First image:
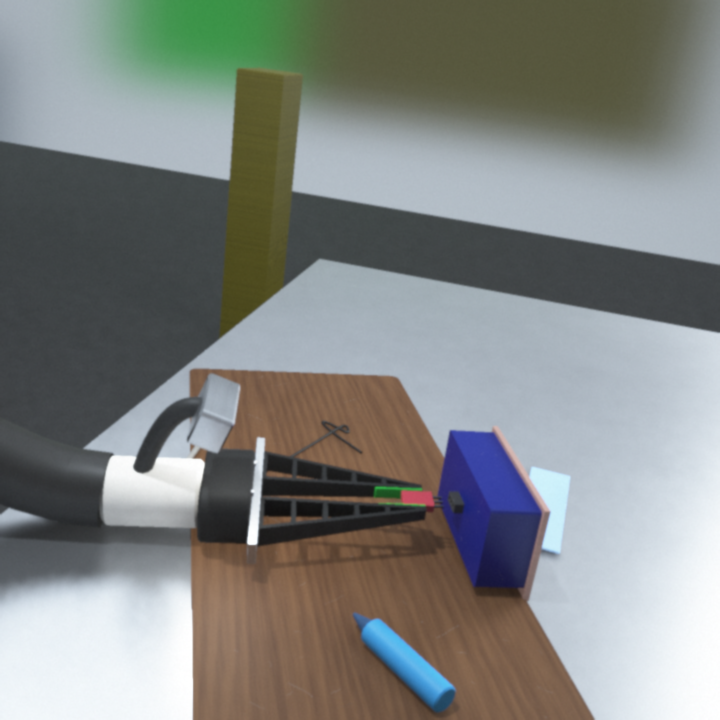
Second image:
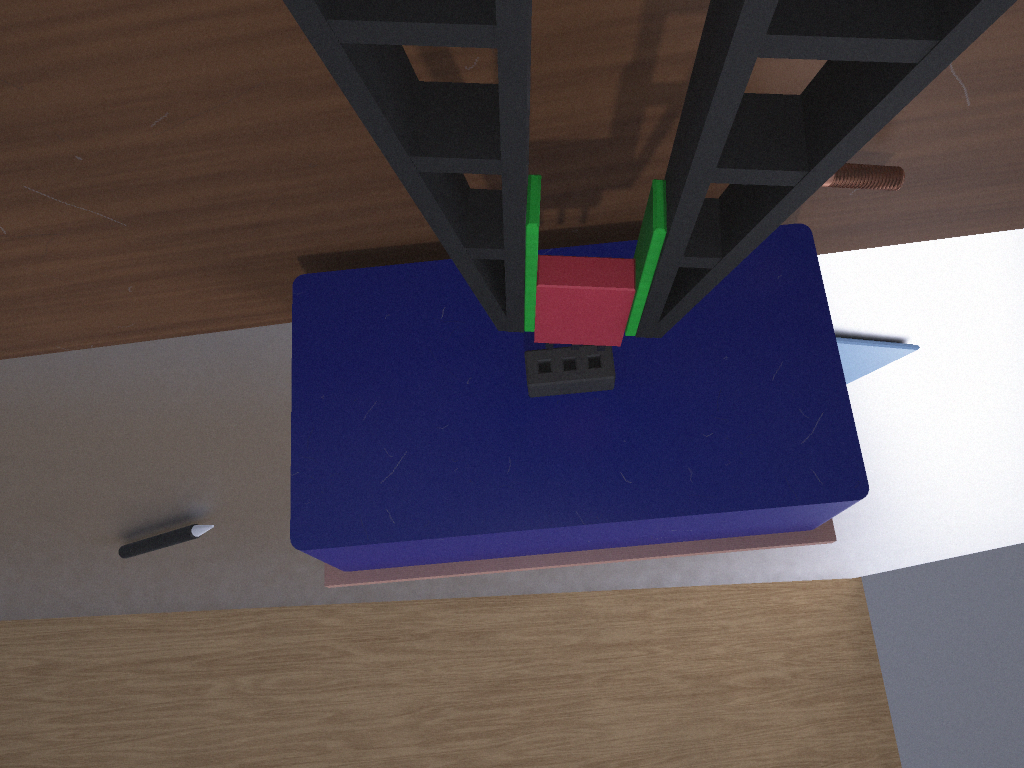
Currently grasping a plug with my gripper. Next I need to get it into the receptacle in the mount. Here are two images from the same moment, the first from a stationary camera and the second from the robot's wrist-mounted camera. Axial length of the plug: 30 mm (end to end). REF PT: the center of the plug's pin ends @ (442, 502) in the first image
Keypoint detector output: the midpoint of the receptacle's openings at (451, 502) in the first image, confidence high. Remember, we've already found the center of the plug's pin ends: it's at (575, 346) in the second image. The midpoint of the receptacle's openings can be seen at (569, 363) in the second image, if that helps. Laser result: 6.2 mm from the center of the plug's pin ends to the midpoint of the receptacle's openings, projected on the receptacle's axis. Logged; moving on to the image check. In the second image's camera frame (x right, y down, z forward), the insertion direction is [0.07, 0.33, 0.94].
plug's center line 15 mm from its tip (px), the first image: (422, 501)
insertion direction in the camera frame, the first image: [0.98, 0.07, 0.17]
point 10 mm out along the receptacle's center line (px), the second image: (569, 345)
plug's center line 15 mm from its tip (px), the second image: (580, 312)
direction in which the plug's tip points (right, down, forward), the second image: [0.01, 0.37, 0.93]
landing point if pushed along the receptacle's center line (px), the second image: (575, 357)
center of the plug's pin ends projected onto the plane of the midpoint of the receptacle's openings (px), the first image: (450, 502)
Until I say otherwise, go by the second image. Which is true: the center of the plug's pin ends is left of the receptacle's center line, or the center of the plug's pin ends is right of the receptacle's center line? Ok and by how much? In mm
1.1 mm right
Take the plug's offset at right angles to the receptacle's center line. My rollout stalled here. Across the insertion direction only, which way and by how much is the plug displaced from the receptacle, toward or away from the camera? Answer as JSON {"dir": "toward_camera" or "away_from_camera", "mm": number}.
{"dir": "away_from_camera", "mm": 1.4}
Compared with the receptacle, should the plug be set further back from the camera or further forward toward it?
Further forward
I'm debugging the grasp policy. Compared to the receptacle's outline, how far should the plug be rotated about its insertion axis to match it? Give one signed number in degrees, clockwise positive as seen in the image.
-7°
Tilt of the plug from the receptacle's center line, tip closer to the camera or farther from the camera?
closer
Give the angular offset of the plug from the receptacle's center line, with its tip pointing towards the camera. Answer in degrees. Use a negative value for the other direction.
3
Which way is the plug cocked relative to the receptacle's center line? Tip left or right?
left
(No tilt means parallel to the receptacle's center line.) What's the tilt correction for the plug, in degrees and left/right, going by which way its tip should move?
3° right
